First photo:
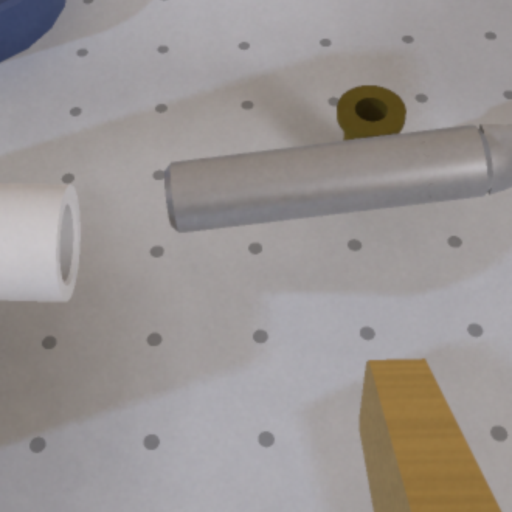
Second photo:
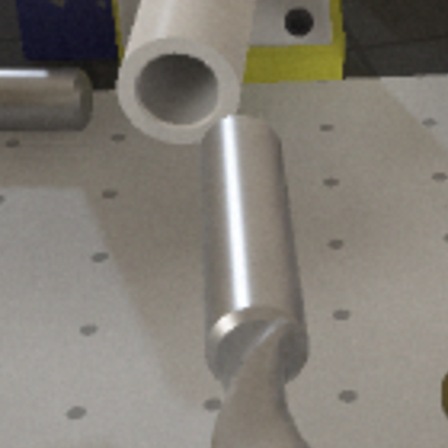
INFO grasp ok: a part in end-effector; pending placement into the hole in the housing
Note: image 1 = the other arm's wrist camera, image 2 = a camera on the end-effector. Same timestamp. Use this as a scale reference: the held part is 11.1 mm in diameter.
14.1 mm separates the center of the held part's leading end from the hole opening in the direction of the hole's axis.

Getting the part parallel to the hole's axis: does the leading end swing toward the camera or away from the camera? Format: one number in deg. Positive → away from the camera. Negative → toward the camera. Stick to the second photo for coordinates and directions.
-6
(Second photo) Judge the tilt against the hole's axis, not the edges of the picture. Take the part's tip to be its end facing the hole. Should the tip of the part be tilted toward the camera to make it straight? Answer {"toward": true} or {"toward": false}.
{"toward": true}
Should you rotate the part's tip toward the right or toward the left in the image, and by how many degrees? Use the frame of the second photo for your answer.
Toward the right, 6°
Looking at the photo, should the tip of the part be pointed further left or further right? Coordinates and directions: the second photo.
It should be pointed further right.
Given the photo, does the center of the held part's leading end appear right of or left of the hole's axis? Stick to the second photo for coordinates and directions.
right
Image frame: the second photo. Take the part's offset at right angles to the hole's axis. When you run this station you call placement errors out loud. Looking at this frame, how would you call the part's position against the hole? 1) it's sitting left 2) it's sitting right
2
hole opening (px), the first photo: [69, 242]
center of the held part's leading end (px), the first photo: [168, 198]
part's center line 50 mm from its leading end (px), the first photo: [490, 158]
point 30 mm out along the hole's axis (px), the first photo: [269, 247]
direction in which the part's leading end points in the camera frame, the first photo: [-0.99, 0.13, 0.06]
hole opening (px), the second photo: [178, 91]
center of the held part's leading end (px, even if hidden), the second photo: [240, 149]
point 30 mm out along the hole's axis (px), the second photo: [152, 207]
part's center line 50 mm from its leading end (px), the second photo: [258, 360]
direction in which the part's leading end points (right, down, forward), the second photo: [-0.14, -0.45, 0.88]
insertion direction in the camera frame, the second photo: [-0.02, -0.52, 0.85]
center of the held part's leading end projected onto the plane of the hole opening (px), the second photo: [247, 98]
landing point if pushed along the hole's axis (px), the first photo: [79, 196]
